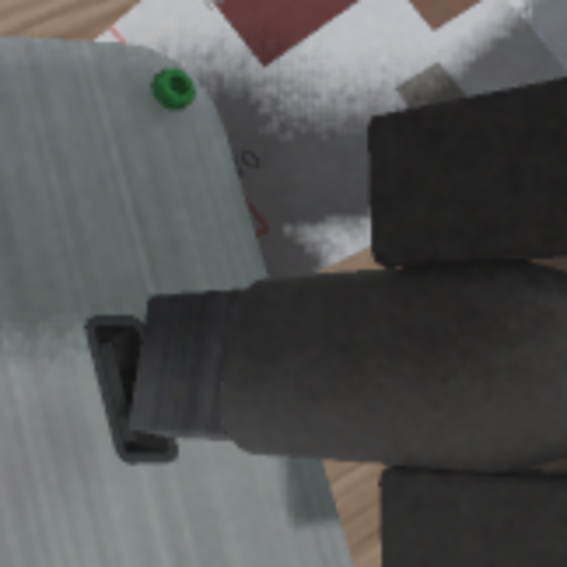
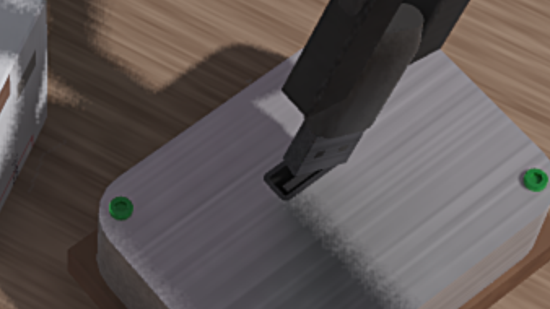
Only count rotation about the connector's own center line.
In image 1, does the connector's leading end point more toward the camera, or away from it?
away

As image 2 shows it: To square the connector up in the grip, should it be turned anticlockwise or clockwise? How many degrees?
12° anticlockwise
